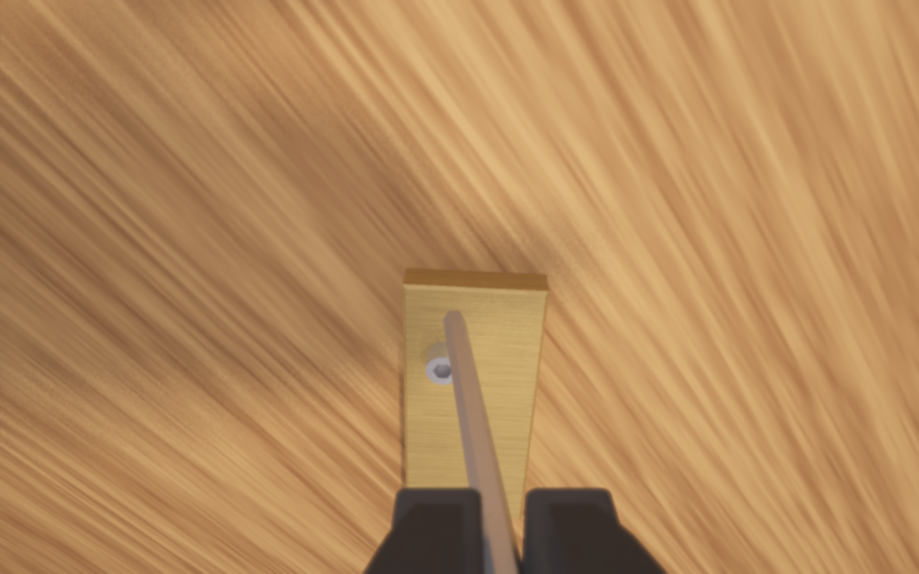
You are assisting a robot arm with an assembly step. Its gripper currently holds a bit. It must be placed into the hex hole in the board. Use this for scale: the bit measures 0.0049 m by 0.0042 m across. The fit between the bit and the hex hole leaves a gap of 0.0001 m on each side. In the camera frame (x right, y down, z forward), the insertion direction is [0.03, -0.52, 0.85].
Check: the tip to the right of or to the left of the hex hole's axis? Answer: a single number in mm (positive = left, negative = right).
-1.5
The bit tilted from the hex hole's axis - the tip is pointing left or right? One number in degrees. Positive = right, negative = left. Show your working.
Tip at [453, 318]
50 mm back along its center line: [480, 455]
If it were straight, that would be at [438, 497]
The difference has a component of 36.7 px right
At about 6.59 px/mm, that's 36.7 / 6.59 = 5.6 mm
Its tail end leans asin(5.6 / 50) = 6° that way, so its tip points left
Answer: -6
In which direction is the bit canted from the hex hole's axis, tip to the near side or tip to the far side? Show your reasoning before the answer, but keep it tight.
If it were straight, the bit would be seen about 34° from end-on
It's seen about 24° from end-on
Its tail end leans 34 - 24 = 10° to the near side, so its tip points to the far side
Answer: Far side
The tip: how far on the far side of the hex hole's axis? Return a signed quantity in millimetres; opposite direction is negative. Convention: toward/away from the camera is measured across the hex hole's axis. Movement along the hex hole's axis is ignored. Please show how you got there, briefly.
Tip at [453, 318], hex hole at [442, 371]
Gap along the axis ≈ 11.4 mm
Pushed straight in, it lands at [456, 292]
Its miss has a component of 79.9 px to the near side
Scale that way ≈ 3.32 px/mm
Offset = 79.9 / 3.32 = 24.1 mm
Answer: -24.1
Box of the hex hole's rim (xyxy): [433, 364, 452, 378]
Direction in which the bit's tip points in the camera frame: [-0.09, -0.37, 0.92]
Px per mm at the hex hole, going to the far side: 3.1
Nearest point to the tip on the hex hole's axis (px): [439, 400]
